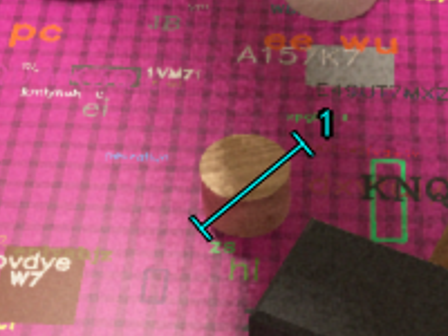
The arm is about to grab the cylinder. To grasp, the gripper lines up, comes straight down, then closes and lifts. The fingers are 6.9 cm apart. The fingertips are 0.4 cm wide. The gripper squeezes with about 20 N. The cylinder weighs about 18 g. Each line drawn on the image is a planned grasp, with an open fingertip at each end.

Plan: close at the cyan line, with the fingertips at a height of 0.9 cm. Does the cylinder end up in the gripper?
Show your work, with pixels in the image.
Open fingertips: (201, 228) and (302, 143)
Way in: clear.
The fingers overlap it by 1.5 cm from their tips.
Width at the pads: 3.9 cm
Once gripped, the pads press on it head-on.
Weight: about 18 g
Center of mass: (245, 185), 0.1 cm horizontally from the middle of where it's gripped
The pads can hold that.
Answer: Yes.
